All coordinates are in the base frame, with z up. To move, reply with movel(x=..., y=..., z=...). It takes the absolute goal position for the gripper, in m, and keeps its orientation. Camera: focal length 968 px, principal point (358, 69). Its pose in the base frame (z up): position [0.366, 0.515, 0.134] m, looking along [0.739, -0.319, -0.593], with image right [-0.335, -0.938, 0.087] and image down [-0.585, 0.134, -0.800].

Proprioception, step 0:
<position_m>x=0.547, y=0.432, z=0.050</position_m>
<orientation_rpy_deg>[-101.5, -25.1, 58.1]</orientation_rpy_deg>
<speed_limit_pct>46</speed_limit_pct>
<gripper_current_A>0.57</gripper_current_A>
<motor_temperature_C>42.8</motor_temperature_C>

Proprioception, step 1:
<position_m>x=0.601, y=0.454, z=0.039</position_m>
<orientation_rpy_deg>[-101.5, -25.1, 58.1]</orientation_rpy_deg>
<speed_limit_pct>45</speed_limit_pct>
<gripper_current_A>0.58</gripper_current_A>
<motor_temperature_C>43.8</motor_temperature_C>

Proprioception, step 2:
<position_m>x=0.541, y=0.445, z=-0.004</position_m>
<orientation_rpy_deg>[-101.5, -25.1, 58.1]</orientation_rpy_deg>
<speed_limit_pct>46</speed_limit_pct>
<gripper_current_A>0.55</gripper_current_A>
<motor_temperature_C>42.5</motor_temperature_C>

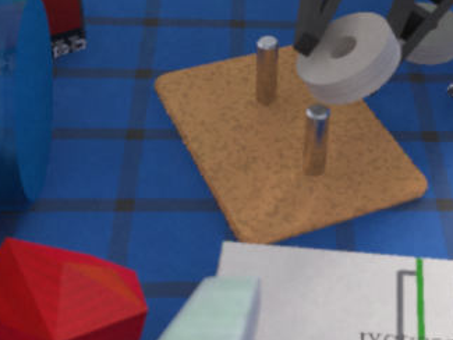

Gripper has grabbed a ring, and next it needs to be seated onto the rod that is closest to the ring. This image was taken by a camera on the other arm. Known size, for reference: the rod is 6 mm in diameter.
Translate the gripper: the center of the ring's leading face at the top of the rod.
movel(x=0.543, y=0.453, z=-0.017)
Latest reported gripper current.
0.55 A
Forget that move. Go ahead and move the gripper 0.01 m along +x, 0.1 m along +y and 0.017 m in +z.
movel(x=0.551, y=0.545, z=0.013)
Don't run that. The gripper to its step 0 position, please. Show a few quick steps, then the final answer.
Now at x=0.541, y=0.445, z=-0.004
Move by x=0.006, y=-0.013, z=0.054
x: 0.541 + 0.006 = 0.547
y: 0.445 - 0.013 = 0.432
z: -0.004 + 0.054 = 0.050
Answer: movel(x=0.547, y=0.432, z=0.050)
